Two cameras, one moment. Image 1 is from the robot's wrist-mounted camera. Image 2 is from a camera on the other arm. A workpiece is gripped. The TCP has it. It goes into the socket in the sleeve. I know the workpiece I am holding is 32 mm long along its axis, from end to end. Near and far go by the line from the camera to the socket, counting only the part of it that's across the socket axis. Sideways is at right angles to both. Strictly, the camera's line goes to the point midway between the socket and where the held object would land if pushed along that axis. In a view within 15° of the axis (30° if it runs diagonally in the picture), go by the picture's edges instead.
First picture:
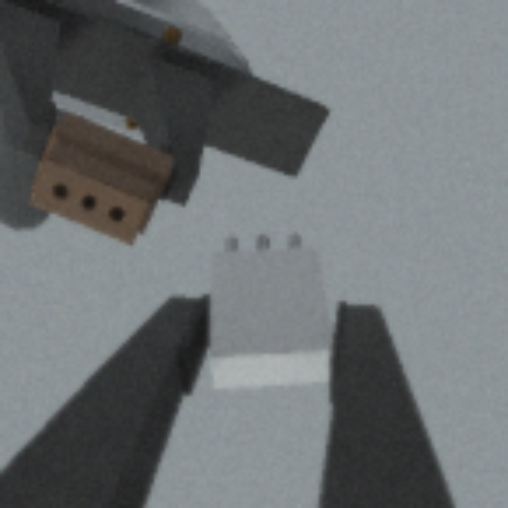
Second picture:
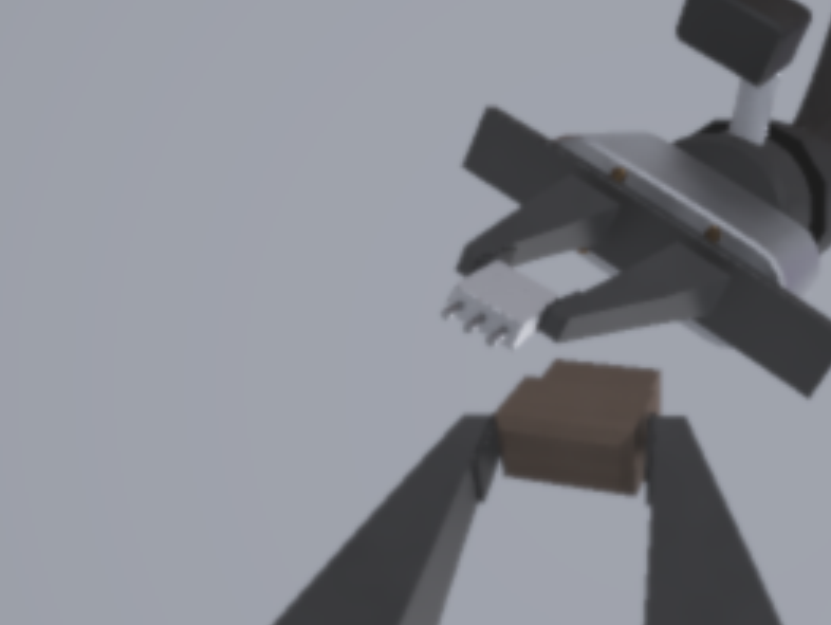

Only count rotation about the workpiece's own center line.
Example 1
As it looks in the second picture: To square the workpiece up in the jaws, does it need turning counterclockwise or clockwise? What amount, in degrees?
clockwise, 1°

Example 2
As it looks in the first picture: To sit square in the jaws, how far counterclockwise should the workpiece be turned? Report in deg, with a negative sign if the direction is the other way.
1
